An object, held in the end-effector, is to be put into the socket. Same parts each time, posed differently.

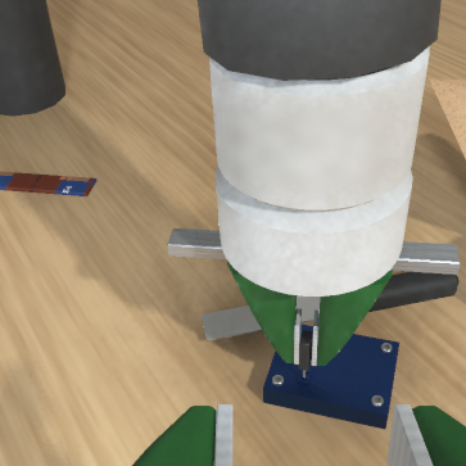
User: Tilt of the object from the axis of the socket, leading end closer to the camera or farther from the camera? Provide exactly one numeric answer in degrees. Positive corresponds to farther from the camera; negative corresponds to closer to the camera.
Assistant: -0.3

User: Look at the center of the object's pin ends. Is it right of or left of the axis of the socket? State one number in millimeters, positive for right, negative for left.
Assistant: 0

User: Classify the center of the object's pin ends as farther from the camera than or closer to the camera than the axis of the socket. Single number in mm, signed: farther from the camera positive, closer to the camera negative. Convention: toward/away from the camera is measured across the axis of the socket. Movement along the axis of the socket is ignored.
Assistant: 0
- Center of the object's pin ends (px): (305, 373)
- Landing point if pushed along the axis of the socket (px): (305, 374)

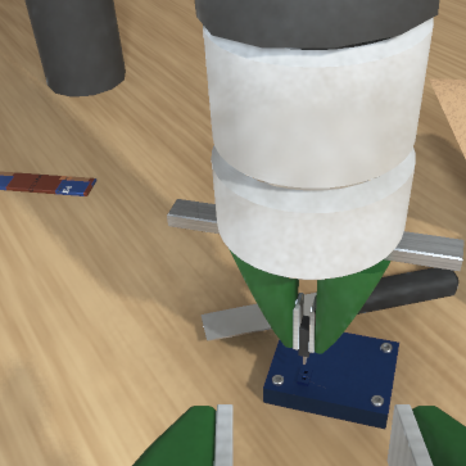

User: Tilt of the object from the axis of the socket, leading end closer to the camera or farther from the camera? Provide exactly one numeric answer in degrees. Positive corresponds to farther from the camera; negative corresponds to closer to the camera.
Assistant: 0.0

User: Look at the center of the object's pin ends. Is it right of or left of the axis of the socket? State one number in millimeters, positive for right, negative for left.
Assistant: 0

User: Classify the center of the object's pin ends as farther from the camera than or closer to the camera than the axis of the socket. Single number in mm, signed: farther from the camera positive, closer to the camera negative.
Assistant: 0
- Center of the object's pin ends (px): (305, 360)
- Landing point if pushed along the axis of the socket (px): (304, 374)
